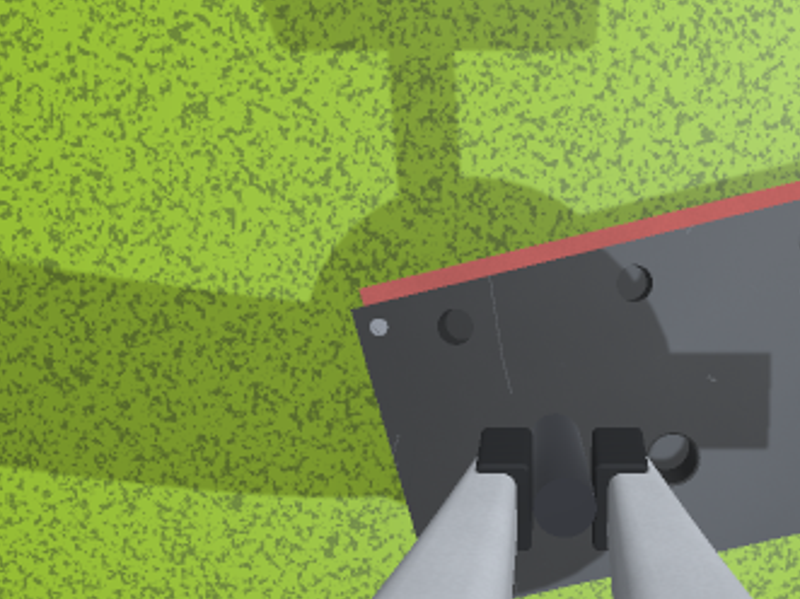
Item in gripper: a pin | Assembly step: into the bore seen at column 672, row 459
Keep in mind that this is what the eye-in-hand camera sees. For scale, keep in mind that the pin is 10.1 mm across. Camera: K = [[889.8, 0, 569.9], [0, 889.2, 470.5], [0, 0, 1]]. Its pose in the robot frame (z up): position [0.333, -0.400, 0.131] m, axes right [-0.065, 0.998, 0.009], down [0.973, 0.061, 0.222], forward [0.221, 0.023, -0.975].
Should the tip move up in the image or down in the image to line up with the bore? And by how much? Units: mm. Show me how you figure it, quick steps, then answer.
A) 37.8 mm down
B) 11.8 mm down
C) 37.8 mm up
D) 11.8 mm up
Tip at [555, 437], bore at [672, 459]
Gap along the axis ≈ 33.8 mm
Pushed straight in, it lands at [556, 411]
Its miss has a component of 48.1 px up in the image
Scale that way ≈ 4.06 px/mm
Offset = 48.1 / 4.06 = 11.8 mm
Final answer: B

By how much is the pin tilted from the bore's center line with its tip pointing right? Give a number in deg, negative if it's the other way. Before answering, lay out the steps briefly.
Tip at [555, 437]
30 mm back along its center line: [561, 485]
If it were straight, that would be at [553, 470]
The difference has a component of 8.0 px right
At about 5.85 px/mm, that's 8.0 / 5.85 = 1.4 mm
Its back end leans asin(1.4 / 30) = 3° that way, so its tip points left
Final answer: -3

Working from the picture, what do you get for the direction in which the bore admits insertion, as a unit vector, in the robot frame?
[0.00, 0.00, -1.00]

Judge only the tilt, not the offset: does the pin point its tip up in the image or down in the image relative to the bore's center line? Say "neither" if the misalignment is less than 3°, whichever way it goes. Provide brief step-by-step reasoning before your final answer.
Tip at [555, 437]
30 mm back along its center line: [561, 485]
If it were straight, that would be at [553, 470]
The difference has a component of 15.6 px down in the image
At about 5.69 px/mm, that's 15.6 / 5.69 = 2.7 mm
Its back end leans asin(2.7 / 30) = 5° that way, so its tip points up in the image
Final answer: up

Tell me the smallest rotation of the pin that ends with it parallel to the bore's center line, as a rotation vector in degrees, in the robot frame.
[3, -5, 0]

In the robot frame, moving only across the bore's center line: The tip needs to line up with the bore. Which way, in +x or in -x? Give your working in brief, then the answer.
Move right ≈ 28.4 mm, along [-0.06, 1.00, 0.00]
Move down in the image ≈ 11.8 mm, along [1.00, 0.06, 0.00]
x: 28.4 × -0.06 + 11.8 × 1.0 = 10.1 mm
Final answer: +x

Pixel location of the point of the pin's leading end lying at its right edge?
[579, 437]

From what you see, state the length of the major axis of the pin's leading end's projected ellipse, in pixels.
50 px

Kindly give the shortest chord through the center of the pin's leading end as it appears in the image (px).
47 px

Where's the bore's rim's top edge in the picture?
[673, 435]

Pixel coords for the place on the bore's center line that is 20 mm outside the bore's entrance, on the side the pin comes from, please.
[683, 478]

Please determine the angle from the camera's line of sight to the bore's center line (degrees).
14°

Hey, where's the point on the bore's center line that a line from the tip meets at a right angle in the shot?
[692, 493]
